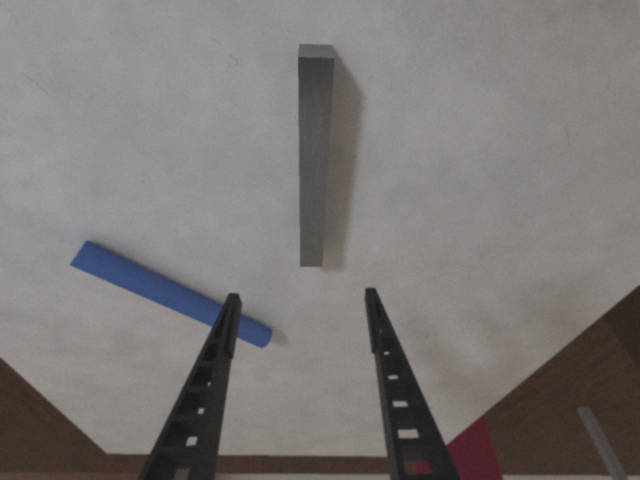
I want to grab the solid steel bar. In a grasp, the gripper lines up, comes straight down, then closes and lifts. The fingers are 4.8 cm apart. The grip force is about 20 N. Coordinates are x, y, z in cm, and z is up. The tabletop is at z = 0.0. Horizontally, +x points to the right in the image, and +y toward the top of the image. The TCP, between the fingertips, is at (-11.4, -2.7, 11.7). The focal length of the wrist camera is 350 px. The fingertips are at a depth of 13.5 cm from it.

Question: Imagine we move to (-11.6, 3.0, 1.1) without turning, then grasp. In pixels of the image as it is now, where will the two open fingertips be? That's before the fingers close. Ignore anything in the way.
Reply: (248, 50) and (347, 44)

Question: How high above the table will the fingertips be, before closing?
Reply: 1.1 cm

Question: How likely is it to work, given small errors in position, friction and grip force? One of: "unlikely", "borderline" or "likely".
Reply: borderline

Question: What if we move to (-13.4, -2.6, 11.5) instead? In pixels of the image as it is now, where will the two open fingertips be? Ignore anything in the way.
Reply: (189, 293) and (313, 288)

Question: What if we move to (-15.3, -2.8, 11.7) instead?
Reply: (141, 301) and (264, 296)
